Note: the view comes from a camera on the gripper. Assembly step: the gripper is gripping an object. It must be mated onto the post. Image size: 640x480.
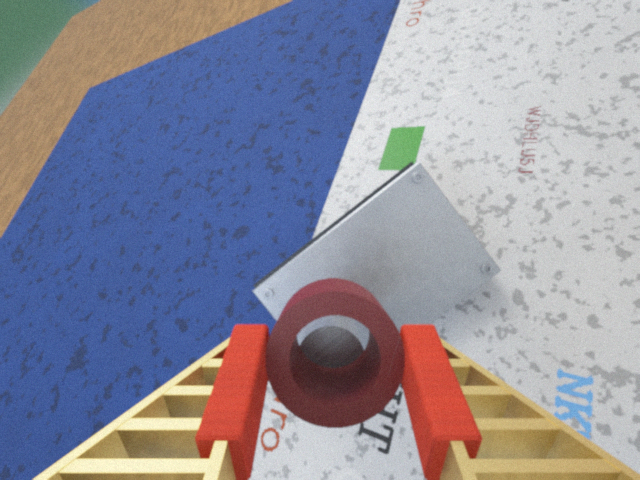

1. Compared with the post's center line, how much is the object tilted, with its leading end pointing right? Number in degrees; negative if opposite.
0
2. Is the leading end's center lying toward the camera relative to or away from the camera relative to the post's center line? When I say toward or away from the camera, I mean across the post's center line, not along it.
toward
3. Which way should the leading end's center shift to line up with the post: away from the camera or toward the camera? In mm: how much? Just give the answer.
away, 7.9 mm
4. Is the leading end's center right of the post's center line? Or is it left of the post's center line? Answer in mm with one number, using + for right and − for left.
1.0
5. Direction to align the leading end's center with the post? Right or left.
left
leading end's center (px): [333, 332]
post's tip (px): [330, 359]
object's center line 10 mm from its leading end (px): [334, 345]
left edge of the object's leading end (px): [278, 335]
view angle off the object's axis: 17°
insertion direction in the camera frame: [0.00, -0.06, 1.00]
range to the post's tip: 9.7 cm
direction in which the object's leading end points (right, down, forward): [0.00, -0.06, 1.00]
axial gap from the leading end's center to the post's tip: 1.5 mm
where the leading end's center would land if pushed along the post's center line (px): [332, 331]
